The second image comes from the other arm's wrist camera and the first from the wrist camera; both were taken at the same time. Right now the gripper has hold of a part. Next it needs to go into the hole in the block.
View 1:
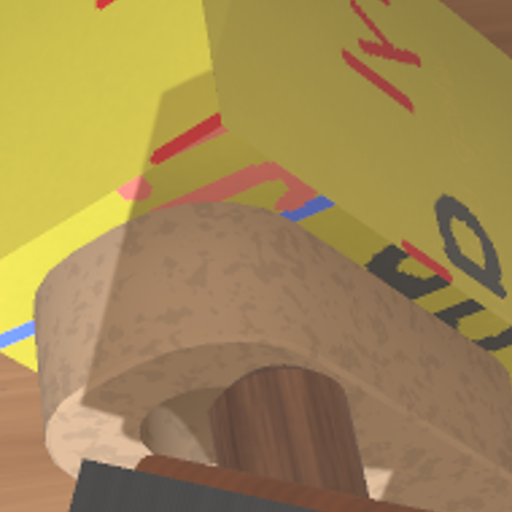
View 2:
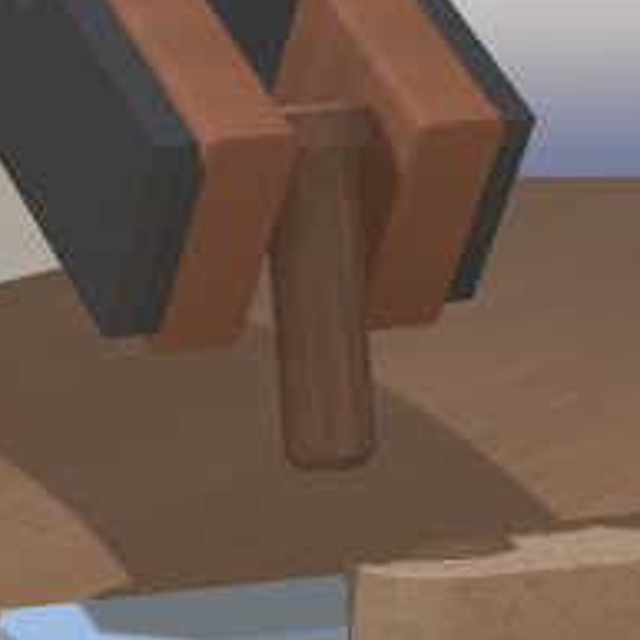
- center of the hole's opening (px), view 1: [210, 426]
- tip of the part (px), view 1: [274, 392]
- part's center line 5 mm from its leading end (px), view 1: [286, 454]
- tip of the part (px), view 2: [331, 467]
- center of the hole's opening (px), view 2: [459, 549]
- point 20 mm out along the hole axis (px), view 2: [451, 341]
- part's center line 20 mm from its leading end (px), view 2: [316, 263]
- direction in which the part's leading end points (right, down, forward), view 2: [0.07, 0.99, 0.15]
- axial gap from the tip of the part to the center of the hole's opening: 6.9 mm
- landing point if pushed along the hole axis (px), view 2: [334, 537]
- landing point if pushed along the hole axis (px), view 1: [260, 308]

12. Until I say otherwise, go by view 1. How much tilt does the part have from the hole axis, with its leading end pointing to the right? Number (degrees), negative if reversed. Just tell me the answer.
-1.7

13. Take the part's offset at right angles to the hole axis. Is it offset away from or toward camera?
Toward

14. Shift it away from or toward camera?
Away

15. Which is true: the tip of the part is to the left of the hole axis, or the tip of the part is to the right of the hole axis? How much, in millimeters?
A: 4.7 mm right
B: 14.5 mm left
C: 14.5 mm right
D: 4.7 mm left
A

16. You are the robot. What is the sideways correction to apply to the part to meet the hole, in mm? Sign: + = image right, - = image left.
-4.7 mm

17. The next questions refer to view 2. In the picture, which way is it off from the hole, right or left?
left
